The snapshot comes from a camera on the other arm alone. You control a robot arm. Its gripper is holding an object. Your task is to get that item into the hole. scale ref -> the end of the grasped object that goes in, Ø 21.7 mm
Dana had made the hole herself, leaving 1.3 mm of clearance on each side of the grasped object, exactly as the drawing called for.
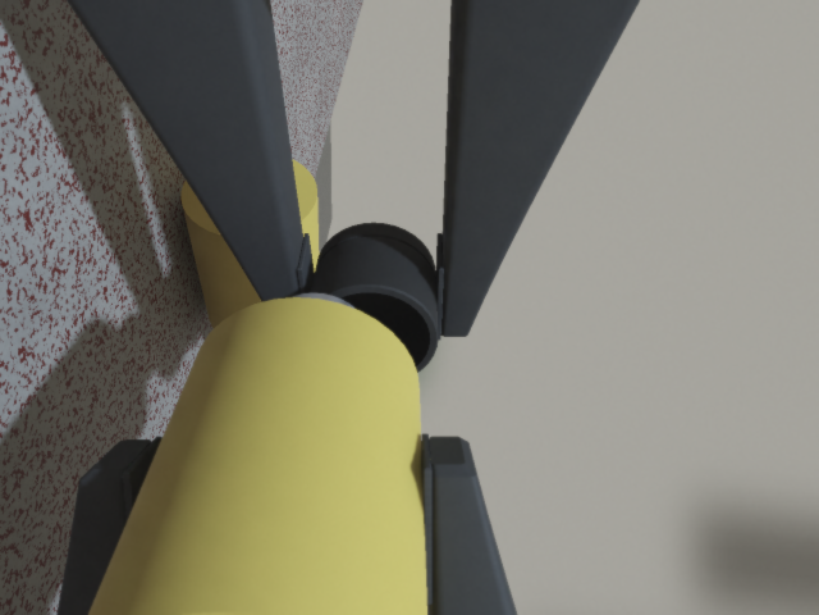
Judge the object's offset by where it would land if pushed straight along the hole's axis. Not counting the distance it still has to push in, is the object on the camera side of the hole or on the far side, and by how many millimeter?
On the camera side, 1.5 mm.
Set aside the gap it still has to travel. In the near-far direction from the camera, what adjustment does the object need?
Move it farther from the camera.
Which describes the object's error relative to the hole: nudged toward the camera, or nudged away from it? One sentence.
It's nudged toward the camera.
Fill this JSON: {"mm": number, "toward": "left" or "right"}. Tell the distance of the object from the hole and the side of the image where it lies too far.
{"mm": 10.7, "toward": "left"}
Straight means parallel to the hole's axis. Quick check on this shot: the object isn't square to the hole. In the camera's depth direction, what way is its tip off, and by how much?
Away from the camera, 5°
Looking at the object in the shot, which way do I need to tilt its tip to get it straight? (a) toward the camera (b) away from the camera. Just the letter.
a
